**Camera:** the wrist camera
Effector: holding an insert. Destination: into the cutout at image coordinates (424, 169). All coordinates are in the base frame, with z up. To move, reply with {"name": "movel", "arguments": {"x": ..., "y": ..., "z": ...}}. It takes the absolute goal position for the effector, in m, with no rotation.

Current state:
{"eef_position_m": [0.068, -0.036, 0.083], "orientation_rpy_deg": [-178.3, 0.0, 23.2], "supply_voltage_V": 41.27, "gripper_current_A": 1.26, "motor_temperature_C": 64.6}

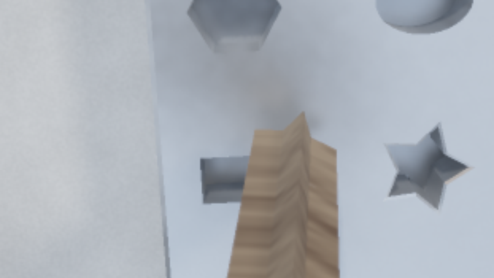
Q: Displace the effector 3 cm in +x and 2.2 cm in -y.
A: {"name": "movel", "arguments": {"x": 0.098, "y": -0.058, "z": 0.083}}
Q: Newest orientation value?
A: [-178.3, 0.0, 23.2]
